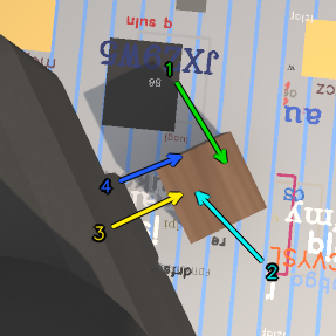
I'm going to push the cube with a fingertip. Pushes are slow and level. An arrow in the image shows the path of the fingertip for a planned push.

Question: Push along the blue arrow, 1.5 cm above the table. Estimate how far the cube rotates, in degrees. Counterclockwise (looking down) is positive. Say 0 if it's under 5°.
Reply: -30
